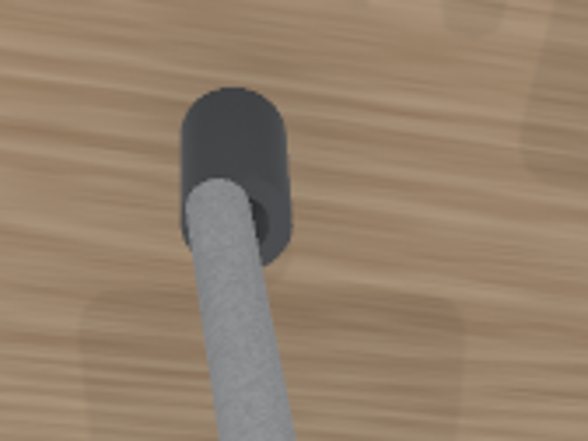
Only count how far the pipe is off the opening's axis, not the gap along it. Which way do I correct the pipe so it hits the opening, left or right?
right
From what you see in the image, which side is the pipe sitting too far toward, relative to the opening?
The left
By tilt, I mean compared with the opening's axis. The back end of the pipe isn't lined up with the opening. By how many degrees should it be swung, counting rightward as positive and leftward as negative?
-5°
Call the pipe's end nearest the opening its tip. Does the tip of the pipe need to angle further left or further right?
Further right
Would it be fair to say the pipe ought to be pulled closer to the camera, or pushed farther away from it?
pushed
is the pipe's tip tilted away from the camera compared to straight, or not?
yes
